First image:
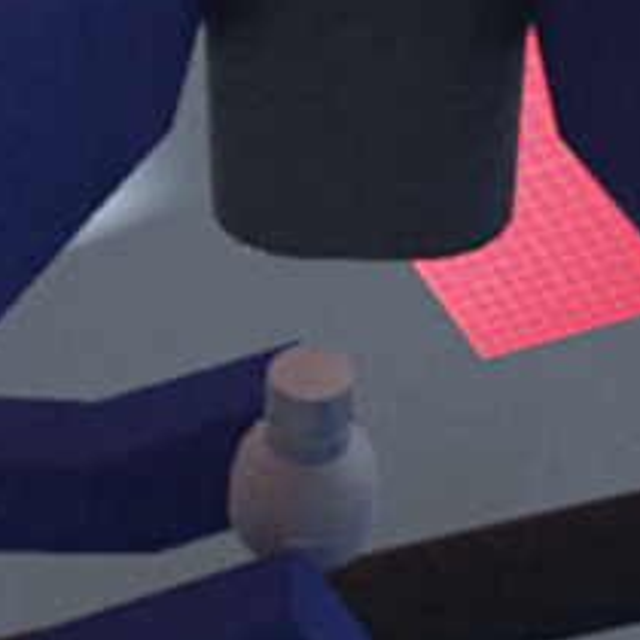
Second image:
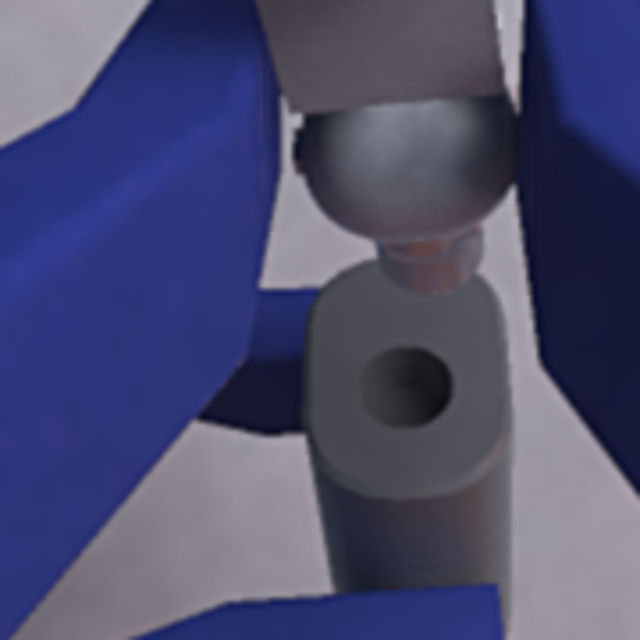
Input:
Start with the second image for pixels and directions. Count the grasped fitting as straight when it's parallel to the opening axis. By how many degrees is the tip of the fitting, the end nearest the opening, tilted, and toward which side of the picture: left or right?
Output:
5° to the right

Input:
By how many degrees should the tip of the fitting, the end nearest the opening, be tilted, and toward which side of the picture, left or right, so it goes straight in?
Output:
5° to the left

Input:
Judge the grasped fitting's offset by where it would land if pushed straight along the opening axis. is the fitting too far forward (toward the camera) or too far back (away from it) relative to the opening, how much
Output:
too far forward, 2.5 mm

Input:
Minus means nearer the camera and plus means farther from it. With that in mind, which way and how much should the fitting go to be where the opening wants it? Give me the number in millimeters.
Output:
+2.5 mm

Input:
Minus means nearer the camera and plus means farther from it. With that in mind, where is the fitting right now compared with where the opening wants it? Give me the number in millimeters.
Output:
-2.5 mm

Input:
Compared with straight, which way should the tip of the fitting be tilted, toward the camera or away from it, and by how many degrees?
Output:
Toward the camera, 3°

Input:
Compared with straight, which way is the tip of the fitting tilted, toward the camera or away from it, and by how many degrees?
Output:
Away from the camera, 3°

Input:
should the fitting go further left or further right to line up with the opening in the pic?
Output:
further left
